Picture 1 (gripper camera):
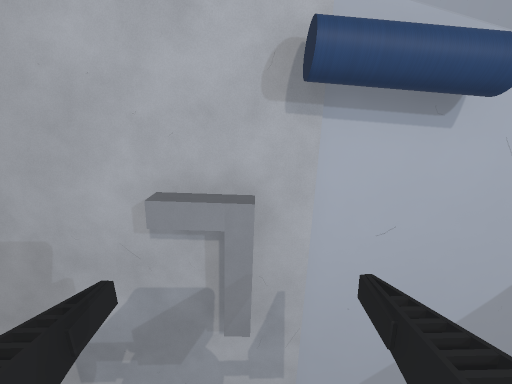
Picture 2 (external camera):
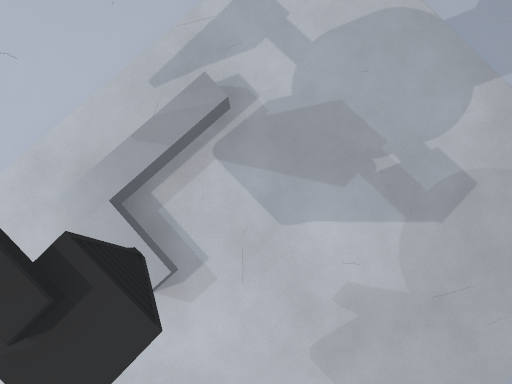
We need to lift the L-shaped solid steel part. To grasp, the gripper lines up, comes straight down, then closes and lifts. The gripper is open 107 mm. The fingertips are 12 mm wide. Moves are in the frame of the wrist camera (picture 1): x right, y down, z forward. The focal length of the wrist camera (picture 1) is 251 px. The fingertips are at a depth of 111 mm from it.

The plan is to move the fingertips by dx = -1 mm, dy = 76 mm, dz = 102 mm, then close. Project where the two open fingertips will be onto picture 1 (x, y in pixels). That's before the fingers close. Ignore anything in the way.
(181, 333) and (308, 330)

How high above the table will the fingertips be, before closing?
5 mm

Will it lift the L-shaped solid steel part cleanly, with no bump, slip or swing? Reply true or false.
false

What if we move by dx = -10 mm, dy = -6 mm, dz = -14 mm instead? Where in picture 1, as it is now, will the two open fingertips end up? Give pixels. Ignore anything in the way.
(69, 290) and (346, 284)

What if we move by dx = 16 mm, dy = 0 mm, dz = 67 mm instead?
(191, 254) and (342, 250)
